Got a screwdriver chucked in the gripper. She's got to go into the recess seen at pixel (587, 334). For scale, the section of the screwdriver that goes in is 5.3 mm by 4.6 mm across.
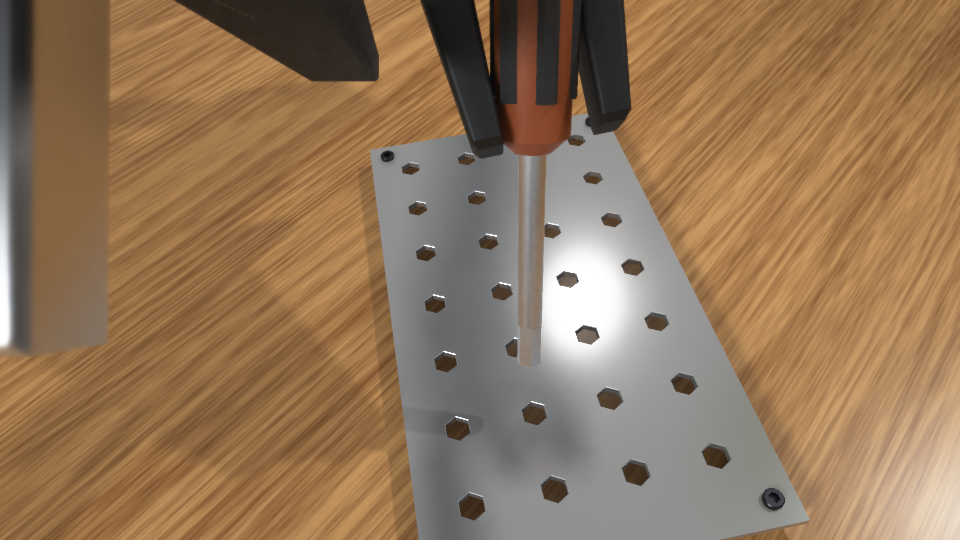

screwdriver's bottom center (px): (528, 362)
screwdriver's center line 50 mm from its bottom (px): (532, 137)
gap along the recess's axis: 17.5 mm
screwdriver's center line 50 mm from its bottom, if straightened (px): (525, 194)
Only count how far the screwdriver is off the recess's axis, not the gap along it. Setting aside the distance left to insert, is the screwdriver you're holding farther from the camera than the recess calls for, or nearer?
Nearer
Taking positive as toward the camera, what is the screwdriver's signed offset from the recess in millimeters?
+20.7 mm
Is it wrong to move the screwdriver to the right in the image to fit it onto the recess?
No
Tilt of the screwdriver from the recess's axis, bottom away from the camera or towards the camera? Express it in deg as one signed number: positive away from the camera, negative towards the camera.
-24
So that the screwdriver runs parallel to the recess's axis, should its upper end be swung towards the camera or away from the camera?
towards
